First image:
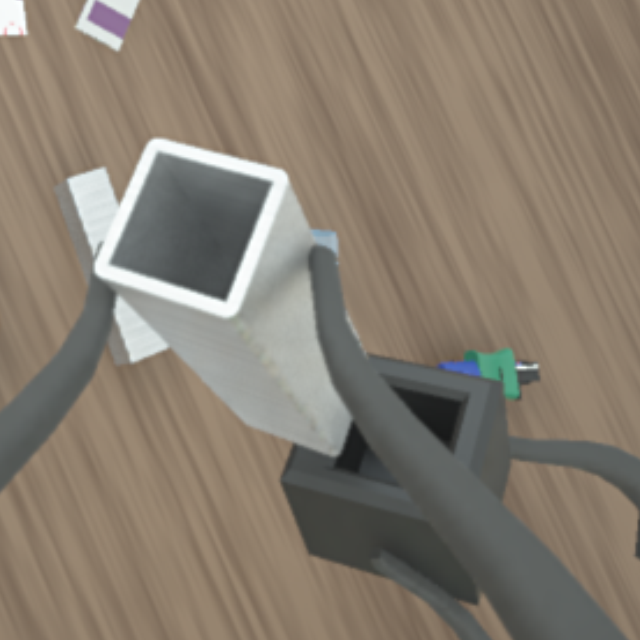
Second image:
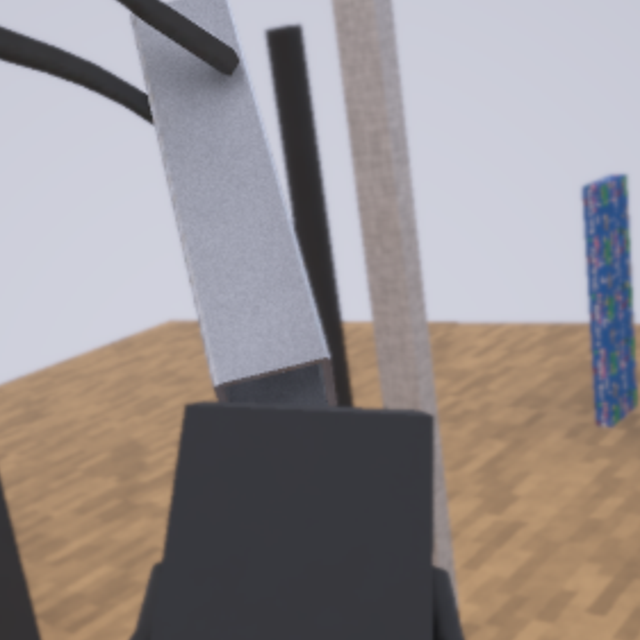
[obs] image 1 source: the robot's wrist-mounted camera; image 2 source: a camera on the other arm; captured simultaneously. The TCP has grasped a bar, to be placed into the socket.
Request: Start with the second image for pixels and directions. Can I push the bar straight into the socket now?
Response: No. Swing the bar's tail end 17 deg right and 4 deg away from the camera, pivoting on its tip. Twist it 4 deg counterclockwise, as seen from its tail end. Shift the bar 5.6 mm right and 14.4 mm toward the camera. Then push it straight in.

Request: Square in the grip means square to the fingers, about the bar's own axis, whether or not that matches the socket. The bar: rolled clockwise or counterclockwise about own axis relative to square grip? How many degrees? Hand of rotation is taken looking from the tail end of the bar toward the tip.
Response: clockwise, 20 deg
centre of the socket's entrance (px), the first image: (397,430)
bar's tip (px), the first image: (306,391)
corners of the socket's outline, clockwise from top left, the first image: (362,375), (461,397), (436,490), (332,463)
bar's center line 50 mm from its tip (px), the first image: (251,312)
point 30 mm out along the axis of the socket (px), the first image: (378,347)
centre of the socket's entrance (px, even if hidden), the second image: (307,459)
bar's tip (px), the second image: (277,397)
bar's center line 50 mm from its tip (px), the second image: (221,173)
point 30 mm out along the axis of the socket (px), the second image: (319,301)
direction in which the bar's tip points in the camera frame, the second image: [0.22, 0.88, -0.41]
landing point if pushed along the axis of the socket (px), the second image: (268,498)
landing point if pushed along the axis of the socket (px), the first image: (322,442)
